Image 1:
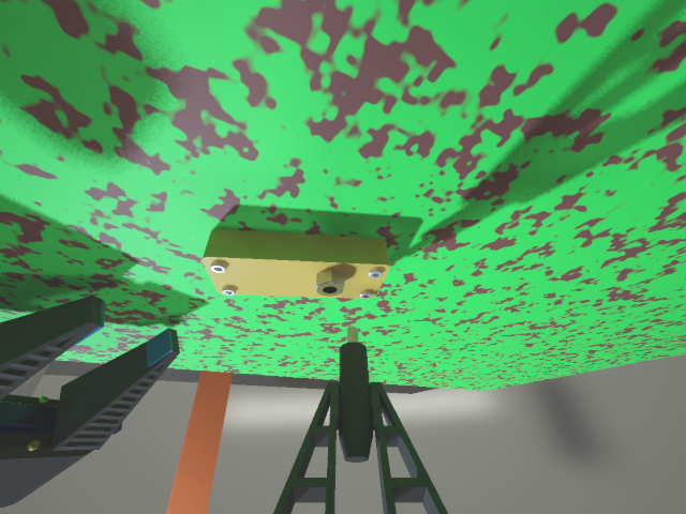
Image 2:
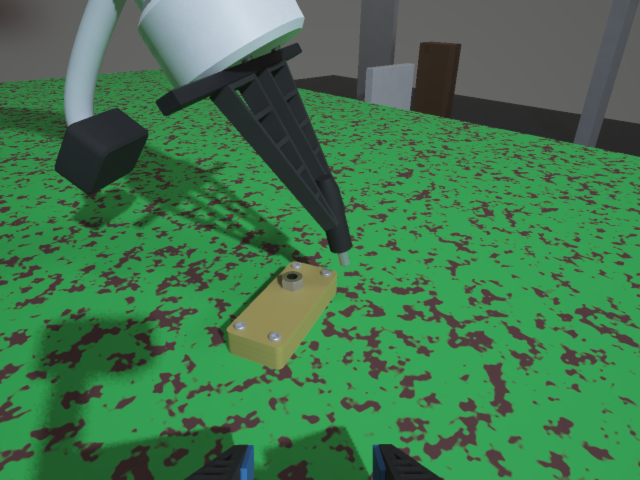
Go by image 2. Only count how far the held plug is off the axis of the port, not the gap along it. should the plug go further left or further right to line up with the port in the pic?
further left
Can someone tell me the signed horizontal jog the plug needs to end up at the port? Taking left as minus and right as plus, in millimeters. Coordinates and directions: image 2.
-29.1 mm
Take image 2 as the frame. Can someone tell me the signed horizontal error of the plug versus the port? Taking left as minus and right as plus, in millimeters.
+29.1 mm
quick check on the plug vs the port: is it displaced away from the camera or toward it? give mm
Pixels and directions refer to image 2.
away from the camera, 2.0 mm
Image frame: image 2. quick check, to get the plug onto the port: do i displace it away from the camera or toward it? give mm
toward the camera, 2.0 mm
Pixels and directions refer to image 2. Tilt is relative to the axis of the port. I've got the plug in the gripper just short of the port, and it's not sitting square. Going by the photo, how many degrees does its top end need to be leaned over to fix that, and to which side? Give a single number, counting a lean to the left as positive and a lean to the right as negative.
-14°
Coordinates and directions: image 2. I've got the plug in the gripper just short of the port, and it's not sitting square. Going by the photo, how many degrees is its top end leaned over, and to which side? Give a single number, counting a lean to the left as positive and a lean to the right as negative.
14°
